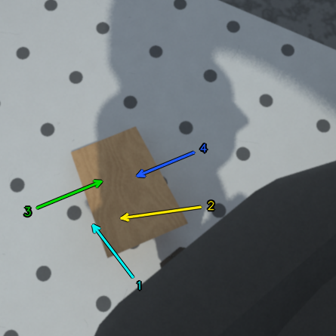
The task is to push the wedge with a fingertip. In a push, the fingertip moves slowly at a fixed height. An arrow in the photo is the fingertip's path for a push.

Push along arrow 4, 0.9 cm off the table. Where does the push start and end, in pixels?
From (193, 152) to (137, 175)

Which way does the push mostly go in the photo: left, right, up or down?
left

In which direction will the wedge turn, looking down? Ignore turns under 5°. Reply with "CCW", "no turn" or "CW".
CCW
